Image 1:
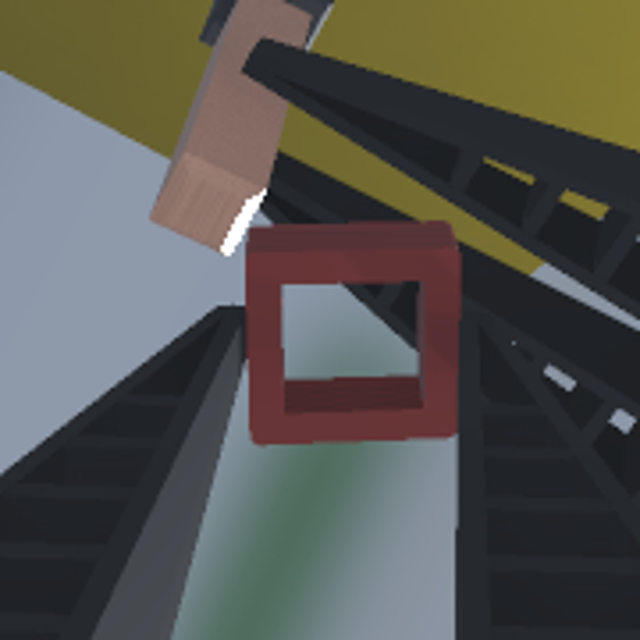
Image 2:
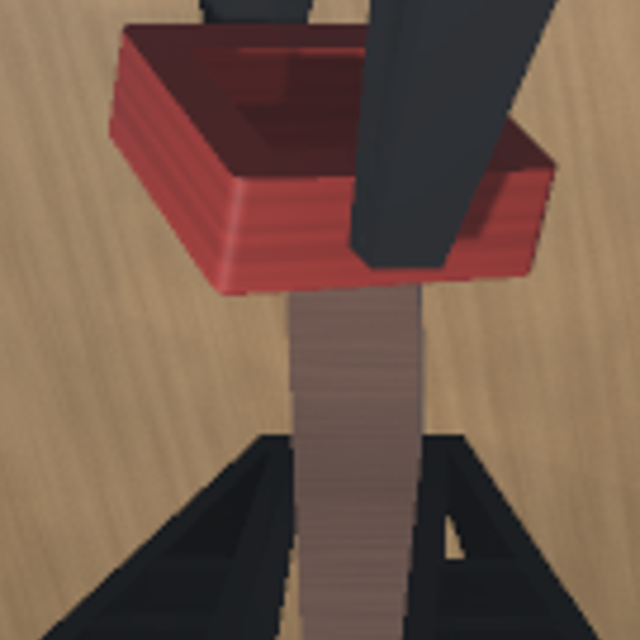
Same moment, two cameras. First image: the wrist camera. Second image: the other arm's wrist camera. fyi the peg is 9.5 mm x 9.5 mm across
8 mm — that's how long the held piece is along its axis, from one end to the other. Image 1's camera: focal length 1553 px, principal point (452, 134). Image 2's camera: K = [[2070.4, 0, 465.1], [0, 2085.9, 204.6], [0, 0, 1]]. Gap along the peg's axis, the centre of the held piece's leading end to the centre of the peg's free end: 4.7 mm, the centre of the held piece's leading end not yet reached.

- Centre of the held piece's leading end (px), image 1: (350, 316)
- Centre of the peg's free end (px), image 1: (204, 211)
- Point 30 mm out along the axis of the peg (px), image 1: (149, 384)
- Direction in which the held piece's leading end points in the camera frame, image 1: [-0.10, -0.31, 0.94]
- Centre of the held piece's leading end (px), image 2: (315, 203)
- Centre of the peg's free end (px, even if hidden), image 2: (353, 160)
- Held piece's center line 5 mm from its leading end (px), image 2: (328, 132)
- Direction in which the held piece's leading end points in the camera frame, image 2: [-0.20, 0.88, 0.43]
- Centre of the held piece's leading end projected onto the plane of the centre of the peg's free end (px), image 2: (317, 271)
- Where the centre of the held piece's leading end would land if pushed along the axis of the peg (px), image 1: (354, 291)

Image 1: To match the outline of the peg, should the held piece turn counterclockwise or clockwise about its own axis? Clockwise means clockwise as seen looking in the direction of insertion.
Clockwise

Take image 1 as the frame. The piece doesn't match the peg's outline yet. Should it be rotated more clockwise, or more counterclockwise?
It should be rotated more clockwise.

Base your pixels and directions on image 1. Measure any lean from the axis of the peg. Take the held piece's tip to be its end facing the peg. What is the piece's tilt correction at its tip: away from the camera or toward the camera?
The tip needs 10.7° toward the camera.

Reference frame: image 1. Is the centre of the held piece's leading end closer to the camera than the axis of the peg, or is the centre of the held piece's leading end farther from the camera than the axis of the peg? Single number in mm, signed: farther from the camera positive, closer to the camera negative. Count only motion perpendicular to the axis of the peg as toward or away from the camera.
5.8

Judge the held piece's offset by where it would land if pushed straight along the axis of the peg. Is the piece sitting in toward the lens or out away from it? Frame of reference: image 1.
out

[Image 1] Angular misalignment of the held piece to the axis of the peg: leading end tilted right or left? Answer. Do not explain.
Left

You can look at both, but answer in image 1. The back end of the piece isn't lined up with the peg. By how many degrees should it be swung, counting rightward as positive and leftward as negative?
-4.7°

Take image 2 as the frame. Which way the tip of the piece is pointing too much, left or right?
It points too much to the left.

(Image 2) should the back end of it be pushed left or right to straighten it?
left
